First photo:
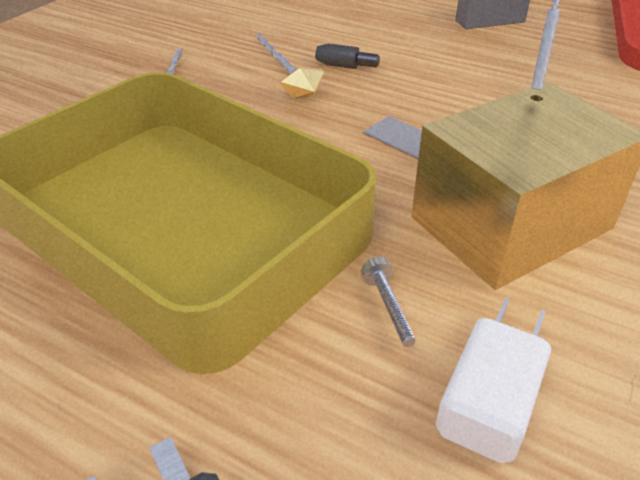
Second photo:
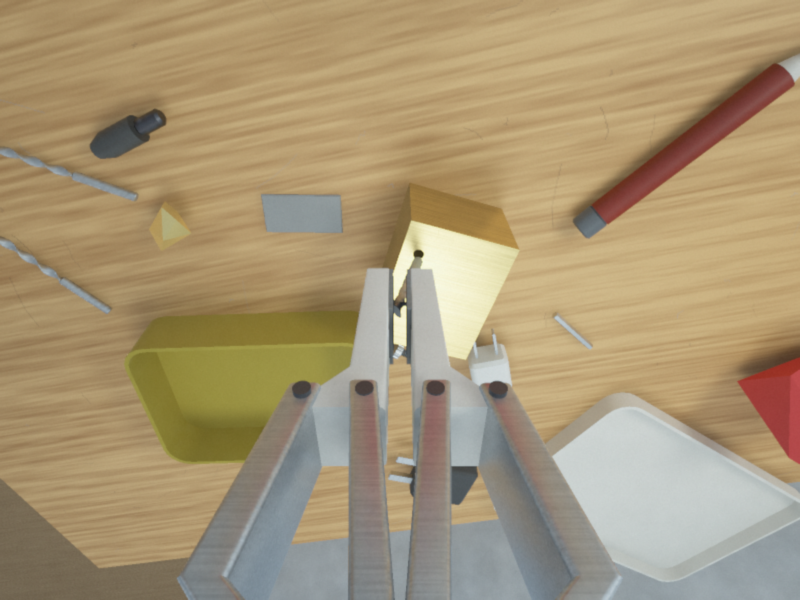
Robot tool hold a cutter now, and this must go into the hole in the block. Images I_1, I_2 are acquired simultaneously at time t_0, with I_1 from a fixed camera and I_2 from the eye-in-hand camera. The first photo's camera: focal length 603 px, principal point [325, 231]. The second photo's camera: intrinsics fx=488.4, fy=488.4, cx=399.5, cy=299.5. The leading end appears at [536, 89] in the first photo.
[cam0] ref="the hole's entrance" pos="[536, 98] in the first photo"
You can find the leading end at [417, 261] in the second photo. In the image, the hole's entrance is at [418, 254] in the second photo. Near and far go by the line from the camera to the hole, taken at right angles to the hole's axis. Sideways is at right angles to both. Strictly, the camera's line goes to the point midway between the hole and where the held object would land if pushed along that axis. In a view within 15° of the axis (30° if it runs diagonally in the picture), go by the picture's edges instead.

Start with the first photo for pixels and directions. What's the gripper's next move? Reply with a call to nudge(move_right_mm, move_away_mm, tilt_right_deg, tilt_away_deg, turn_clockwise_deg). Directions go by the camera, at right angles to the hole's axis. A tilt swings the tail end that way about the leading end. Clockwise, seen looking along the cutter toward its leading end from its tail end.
nudge(0.9, 1.0, 2, -18, 0)
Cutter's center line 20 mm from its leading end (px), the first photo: [547, 38]
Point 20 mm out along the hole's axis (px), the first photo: [548, 53]
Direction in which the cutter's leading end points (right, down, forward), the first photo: [-0.08, 0.91, 0.40]
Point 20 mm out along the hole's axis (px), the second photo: [420, 276]
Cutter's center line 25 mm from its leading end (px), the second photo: [411, 275]
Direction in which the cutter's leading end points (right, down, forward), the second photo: [0.13, -0.31, 0.94]
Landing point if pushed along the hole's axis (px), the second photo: [417, 256]
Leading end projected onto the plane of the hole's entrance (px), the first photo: [534, 98]
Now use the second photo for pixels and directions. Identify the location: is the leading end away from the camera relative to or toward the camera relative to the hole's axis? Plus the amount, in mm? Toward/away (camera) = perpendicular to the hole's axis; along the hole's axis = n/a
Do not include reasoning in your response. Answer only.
1.2 mm away
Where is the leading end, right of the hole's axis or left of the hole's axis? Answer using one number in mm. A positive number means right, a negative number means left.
-0.6
